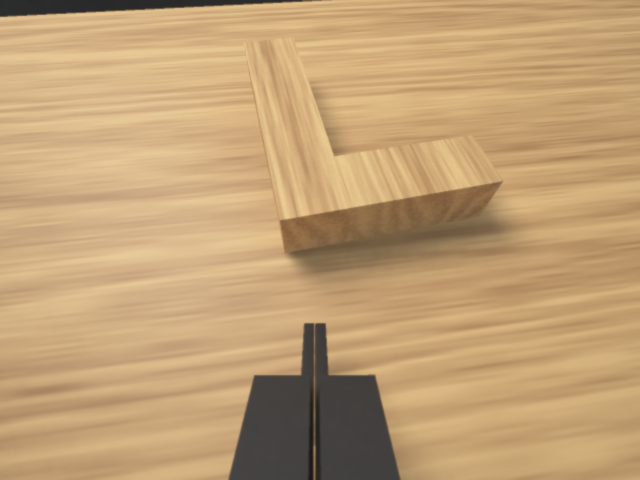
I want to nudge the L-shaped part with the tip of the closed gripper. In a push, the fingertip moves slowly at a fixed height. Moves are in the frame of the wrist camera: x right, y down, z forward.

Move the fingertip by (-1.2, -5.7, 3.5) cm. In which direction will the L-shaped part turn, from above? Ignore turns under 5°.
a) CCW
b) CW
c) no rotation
b

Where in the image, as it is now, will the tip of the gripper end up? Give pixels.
(290, 189)

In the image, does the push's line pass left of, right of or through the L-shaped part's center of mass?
Left of it

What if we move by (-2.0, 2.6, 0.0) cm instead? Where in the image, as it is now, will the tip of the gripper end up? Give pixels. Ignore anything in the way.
(256, 410)

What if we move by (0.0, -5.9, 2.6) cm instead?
(315, 180)
